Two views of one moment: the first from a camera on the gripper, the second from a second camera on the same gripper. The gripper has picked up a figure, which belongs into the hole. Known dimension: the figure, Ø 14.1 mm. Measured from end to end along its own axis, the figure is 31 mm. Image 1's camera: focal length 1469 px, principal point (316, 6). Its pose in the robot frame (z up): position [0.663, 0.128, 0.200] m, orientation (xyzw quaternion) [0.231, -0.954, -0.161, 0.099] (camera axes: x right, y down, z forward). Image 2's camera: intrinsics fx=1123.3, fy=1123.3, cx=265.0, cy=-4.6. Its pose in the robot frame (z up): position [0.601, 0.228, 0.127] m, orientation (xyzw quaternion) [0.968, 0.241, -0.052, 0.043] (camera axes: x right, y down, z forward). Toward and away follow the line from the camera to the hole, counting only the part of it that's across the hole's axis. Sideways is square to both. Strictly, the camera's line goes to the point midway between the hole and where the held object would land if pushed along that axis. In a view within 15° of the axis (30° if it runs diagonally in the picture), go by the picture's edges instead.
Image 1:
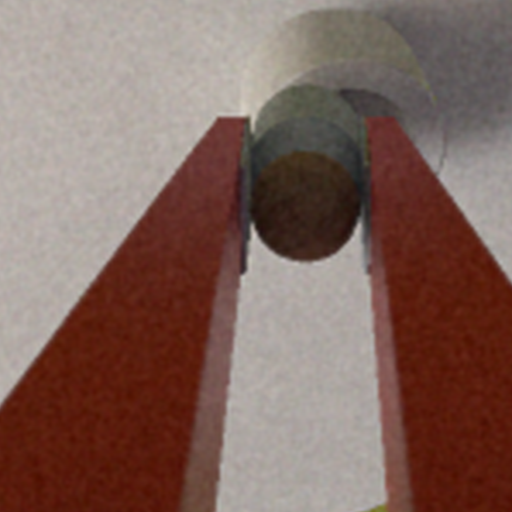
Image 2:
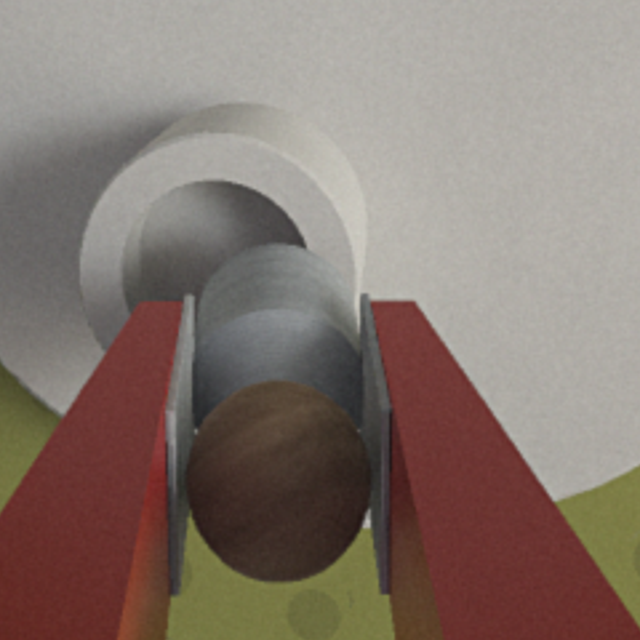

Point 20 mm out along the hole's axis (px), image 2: (170, 359)
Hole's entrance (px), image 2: (215, 276)

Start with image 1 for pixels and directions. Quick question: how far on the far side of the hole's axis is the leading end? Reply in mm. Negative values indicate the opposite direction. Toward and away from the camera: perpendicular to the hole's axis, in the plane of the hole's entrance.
-4.4

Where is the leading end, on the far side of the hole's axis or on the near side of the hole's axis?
Near side

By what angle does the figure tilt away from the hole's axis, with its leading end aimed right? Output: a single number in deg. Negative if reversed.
+5
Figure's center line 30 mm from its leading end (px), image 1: (304, 225)
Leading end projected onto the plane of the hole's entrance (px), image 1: (305, 131)
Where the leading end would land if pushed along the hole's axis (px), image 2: (278, 311)
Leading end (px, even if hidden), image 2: (276, 316)
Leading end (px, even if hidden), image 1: (306, 135)
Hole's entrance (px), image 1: (348, 150)

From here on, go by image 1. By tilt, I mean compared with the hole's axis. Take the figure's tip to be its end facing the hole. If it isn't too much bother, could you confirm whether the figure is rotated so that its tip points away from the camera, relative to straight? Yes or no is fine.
Yes

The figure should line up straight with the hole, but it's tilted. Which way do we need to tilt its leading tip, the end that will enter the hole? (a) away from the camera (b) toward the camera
b
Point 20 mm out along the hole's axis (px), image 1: (371, 225)
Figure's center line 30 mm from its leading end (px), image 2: (279, 532)

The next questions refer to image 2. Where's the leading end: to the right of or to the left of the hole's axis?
Right

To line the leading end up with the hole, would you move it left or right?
Left
